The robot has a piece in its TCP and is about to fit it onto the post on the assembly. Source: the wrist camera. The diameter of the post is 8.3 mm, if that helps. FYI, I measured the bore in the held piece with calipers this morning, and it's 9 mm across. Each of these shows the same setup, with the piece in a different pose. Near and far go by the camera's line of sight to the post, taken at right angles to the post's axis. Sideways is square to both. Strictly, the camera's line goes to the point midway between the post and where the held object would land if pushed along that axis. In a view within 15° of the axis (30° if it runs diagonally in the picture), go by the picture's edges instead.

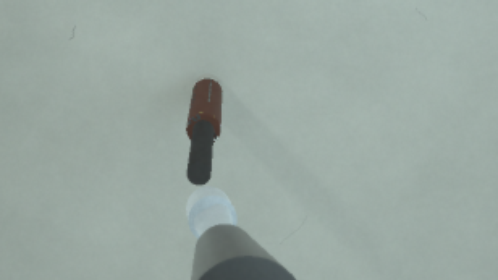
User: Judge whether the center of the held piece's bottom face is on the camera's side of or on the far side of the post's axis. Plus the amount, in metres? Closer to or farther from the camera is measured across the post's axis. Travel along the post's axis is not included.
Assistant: camera's side, 0.0021 m

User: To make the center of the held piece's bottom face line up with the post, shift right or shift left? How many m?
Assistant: left, 0.0039 m
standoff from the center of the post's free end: 0.0300 m

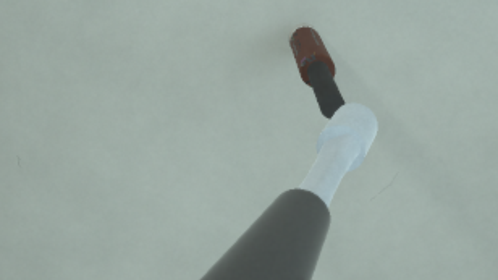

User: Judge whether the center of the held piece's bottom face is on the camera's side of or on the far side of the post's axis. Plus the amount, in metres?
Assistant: camera's side, 0.0022 m

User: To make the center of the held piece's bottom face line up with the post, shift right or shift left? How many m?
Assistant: left, 0.0039 m
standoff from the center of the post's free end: 0.0279 m

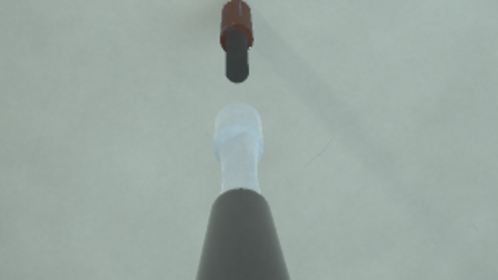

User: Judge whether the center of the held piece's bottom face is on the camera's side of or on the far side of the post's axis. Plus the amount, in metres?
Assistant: far side, 0.0024 m

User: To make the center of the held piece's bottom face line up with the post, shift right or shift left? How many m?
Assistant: left, 0.0001 m
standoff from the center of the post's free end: 0.0446 m

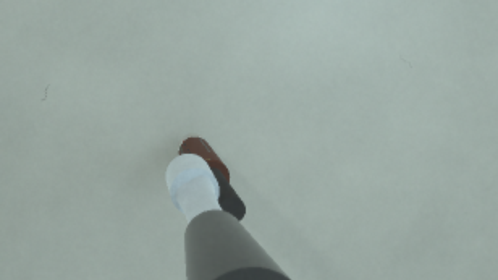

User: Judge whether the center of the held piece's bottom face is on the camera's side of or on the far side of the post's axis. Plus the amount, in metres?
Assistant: camera's side, 0.0167 m

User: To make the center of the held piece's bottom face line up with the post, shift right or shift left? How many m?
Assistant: right, 0.0061 m
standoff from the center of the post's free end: 0.0012 m

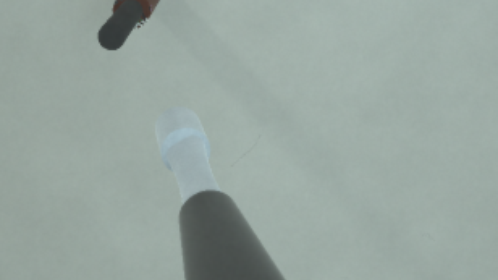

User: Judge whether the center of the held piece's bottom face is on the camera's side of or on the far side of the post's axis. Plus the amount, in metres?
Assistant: far side, 0.0143 m

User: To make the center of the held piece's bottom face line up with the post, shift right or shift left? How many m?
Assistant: left, 0.0286 m
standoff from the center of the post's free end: 0.0103 m

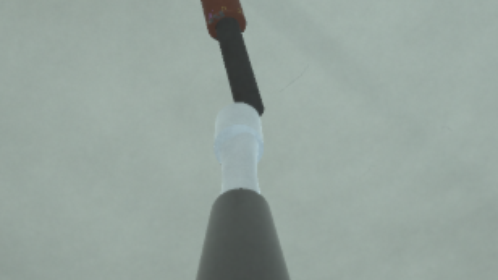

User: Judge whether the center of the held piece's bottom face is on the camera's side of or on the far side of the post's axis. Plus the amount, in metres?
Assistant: camera's side, 0.0016 m

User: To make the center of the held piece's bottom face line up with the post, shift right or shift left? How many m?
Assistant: right, 0.0045 m
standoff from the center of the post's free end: 0.0059 m

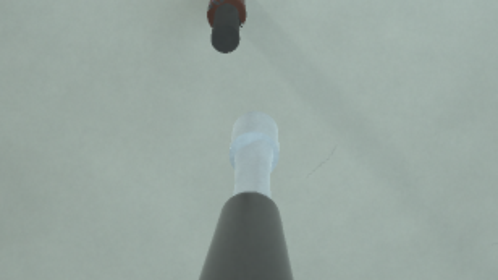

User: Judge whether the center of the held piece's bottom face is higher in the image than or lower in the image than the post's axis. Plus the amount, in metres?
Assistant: lower, 0.0275 m

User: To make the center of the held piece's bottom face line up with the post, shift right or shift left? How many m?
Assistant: left, 0.0083 m

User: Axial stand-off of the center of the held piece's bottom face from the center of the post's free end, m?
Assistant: Unclear from nearly end-on: about 0.0000 to 0.0060 m. A look from the side would settle it.

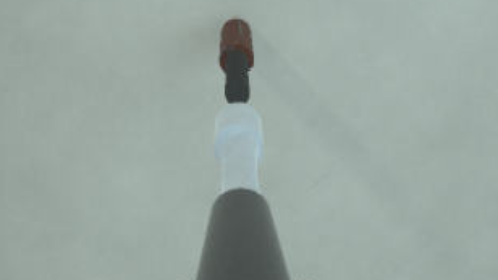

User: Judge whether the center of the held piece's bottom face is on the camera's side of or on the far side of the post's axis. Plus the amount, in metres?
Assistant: 0.0000 m

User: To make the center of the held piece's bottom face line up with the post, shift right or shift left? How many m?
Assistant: 0.0000 m
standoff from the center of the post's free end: 0.0299 m
